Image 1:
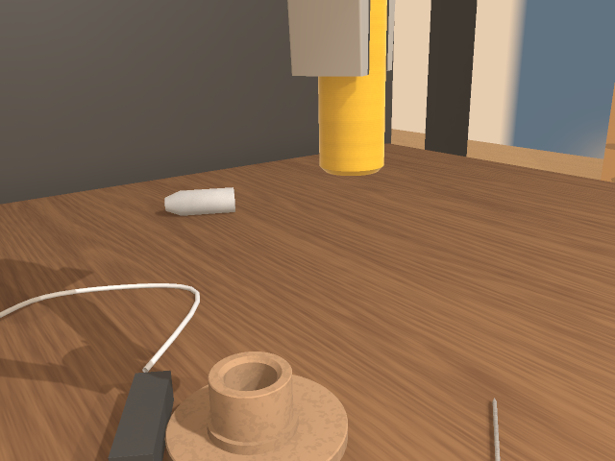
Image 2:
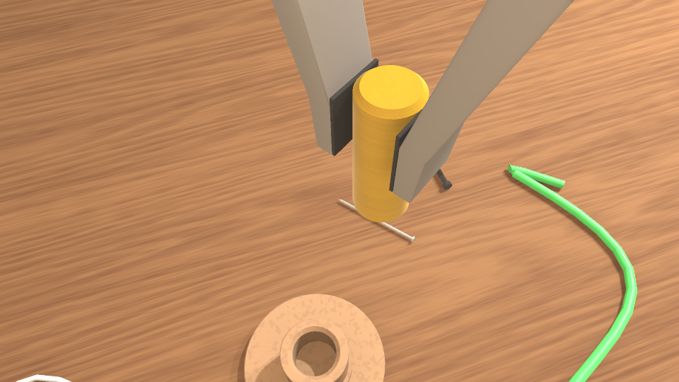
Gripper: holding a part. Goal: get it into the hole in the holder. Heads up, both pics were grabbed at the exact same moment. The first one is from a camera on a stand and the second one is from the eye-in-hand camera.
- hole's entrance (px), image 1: [250, 372]
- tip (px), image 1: [351, 170]
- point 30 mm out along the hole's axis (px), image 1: [246, 306]
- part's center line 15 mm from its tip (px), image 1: [351, 124]
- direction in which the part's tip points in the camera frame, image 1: [0.02, 0.95, 0.31]
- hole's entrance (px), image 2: [314, 352]
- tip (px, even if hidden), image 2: [380, 200]
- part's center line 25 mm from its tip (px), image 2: [384, 159]
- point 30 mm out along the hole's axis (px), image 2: [309, 333]
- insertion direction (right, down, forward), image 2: [0.02, 0.56, 0.83]
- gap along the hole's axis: 87.6 mm
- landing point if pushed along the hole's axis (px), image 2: [371, 290]
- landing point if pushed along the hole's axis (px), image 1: [350, 398]

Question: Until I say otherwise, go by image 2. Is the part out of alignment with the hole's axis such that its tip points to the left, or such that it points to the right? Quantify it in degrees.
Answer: 0°

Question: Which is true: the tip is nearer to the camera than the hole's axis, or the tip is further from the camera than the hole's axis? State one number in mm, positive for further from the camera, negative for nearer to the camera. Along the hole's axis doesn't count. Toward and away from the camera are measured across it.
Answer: 31.3
